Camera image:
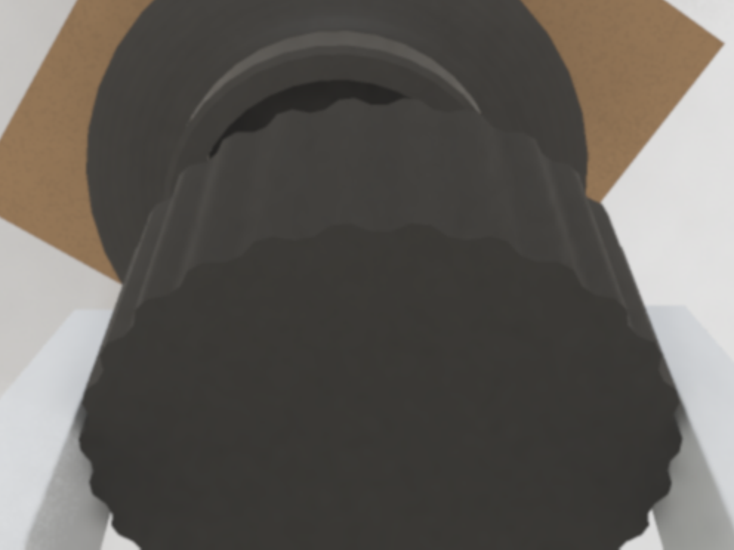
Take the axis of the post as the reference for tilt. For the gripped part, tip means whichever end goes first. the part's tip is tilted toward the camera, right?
yes

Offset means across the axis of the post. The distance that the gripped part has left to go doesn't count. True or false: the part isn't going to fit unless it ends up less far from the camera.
True

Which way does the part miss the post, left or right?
right

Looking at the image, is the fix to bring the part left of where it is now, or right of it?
The fix is to bring it left.

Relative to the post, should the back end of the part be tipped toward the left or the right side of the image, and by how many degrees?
Toward the right side, 2 degrees

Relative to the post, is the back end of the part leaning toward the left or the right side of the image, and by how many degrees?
Toward the left side, 2 degrees

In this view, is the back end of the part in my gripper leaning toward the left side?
Yes
